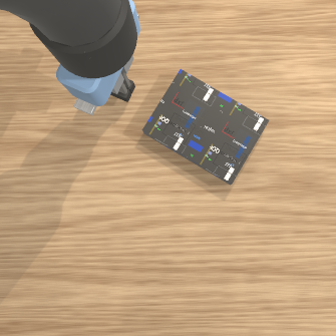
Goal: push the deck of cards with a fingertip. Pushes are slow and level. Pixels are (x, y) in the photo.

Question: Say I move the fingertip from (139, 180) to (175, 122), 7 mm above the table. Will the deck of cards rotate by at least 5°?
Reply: Yes.
